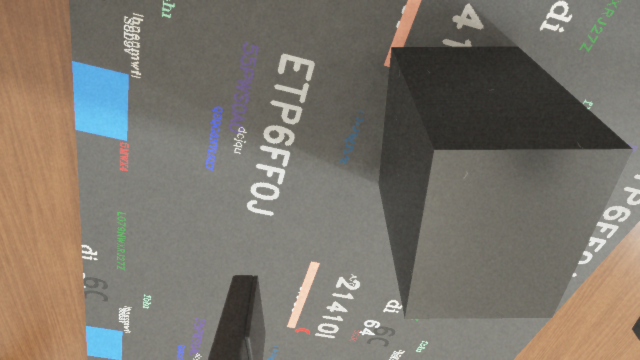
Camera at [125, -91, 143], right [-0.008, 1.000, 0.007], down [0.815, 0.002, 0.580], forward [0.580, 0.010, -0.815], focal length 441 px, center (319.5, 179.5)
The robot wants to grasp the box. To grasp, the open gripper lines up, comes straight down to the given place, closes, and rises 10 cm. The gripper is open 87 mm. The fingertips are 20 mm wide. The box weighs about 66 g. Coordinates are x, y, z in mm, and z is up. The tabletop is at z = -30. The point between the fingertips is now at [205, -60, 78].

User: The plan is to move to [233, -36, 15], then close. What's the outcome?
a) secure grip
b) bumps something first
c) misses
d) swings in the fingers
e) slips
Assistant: a

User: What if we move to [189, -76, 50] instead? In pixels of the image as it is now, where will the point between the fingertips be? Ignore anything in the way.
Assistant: [376, 174]

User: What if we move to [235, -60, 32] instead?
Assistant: [404, 252]

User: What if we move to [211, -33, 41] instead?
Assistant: [509, 217]

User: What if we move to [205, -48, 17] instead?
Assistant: [442, 156]
